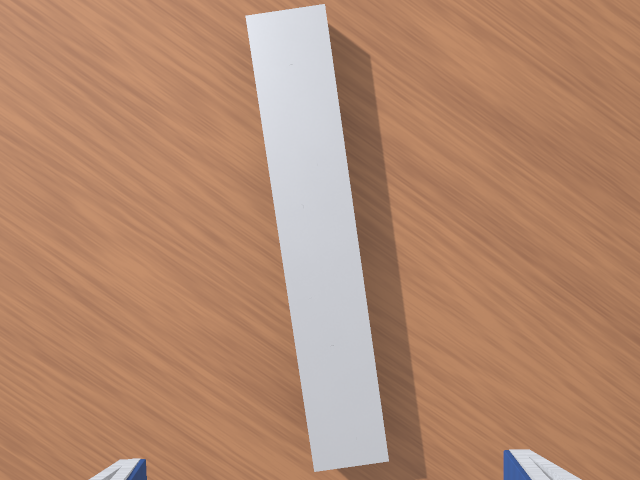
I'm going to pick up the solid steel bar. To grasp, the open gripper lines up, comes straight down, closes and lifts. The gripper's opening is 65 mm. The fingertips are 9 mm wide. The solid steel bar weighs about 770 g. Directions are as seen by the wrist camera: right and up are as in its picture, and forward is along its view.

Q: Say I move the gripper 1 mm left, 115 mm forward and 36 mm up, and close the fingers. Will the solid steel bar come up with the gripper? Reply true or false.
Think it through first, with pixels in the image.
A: Open fingertips: (239, 261) and (400, 257)
Their height above the table: 9 mm
Way in: clear.
The fingers overlap it by 9 mm from their tips.
Width at the pads: 31 mm
Once gripped, the pads press on it about 5° from head-on.
Weight: about 770 g
Center of mass: (319, 243), 7 mm horizontally from the middle of where it's gripped
The pads can hold that.
Answer: true
